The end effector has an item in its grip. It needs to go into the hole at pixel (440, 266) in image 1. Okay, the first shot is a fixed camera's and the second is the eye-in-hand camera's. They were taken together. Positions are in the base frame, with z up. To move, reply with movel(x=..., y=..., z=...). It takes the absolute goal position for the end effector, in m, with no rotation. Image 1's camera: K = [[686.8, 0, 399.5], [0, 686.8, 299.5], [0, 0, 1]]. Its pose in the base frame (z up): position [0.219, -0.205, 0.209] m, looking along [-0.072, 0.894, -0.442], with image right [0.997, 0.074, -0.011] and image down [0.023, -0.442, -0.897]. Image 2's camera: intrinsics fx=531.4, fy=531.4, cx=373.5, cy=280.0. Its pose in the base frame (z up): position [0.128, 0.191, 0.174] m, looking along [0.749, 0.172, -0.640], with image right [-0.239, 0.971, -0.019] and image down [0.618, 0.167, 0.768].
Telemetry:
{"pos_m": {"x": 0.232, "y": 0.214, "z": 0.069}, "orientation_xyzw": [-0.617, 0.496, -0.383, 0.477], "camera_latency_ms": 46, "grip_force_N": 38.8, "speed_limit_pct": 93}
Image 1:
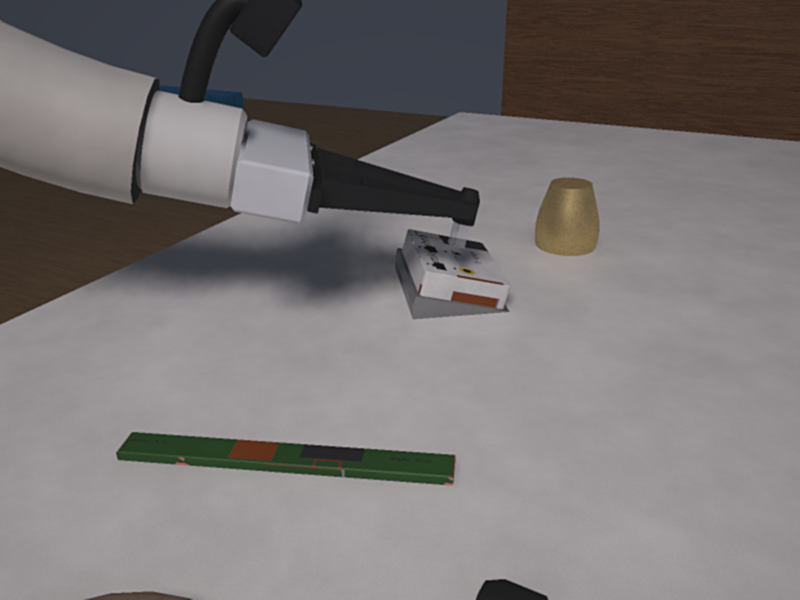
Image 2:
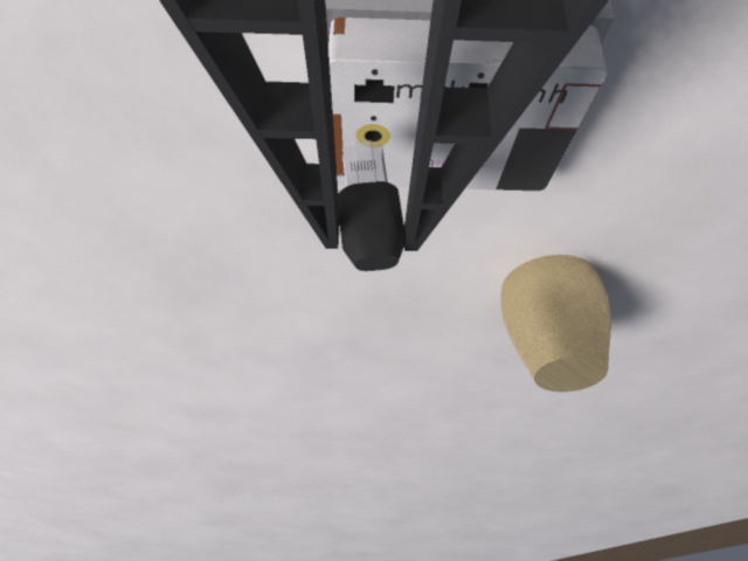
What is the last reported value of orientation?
[-0.617, 0.496, -0.383, 0.477]
